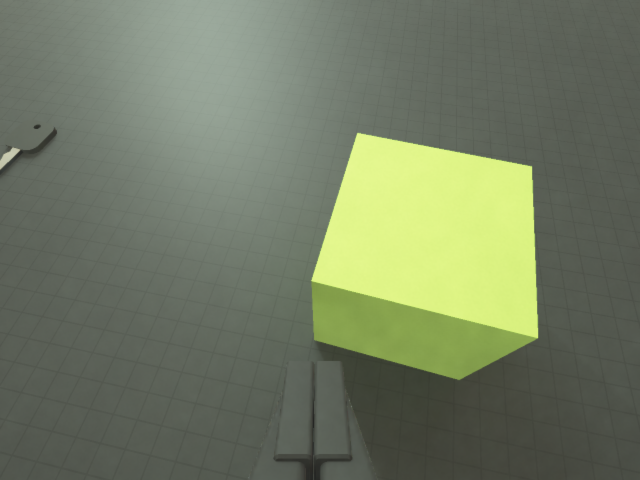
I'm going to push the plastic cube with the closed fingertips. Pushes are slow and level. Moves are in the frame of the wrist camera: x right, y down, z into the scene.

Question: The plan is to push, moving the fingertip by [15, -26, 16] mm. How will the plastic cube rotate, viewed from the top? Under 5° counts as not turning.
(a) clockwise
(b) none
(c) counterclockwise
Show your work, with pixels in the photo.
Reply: The push goes from [314, 375] to [361, 274].
In the photo, it goes mostly up.
The center of mass is at [410, 262]. Projected to the push's height, it's at [423, 237].
The push's line passes left of the center of mass.
Pushing up, left of the center of mass, turns it clockwise.
Answer: a

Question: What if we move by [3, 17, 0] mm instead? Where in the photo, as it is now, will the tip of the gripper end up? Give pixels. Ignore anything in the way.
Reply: [325, 437]

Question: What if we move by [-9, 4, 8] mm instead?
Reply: [284, 379]
